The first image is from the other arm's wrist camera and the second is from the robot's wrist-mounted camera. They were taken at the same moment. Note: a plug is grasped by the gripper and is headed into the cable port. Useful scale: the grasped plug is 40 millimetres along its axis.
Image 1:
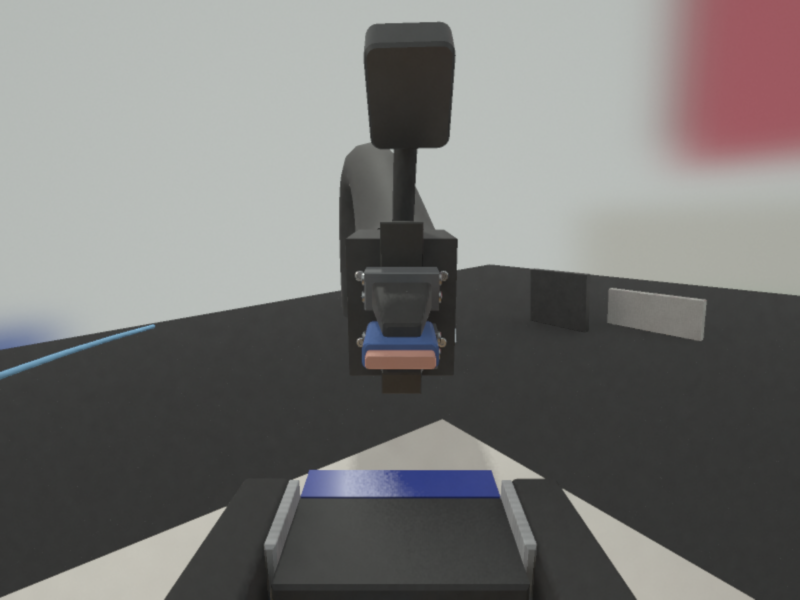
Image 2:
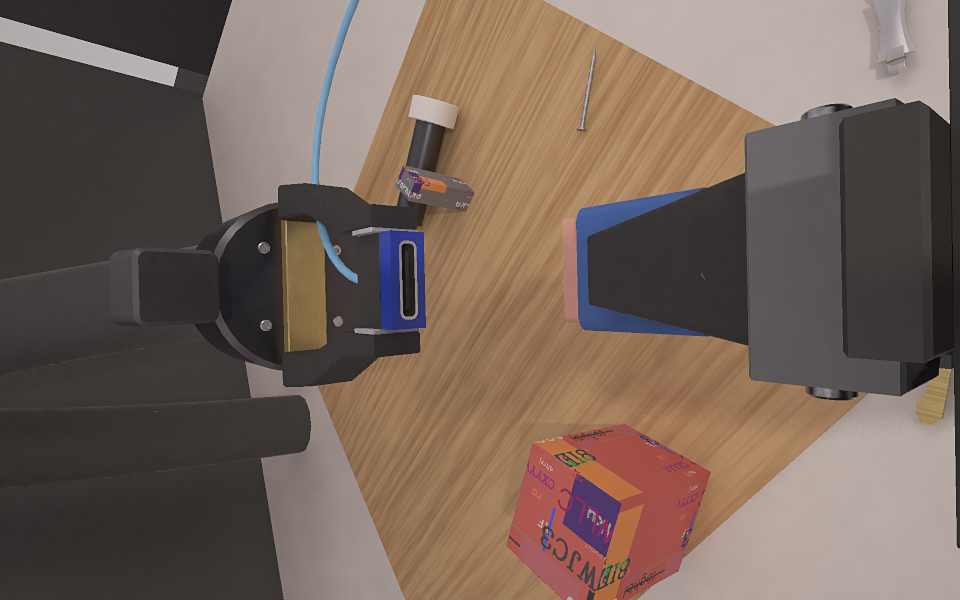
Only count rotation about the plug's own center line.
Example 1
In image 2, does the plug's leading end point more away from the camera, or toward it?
Away
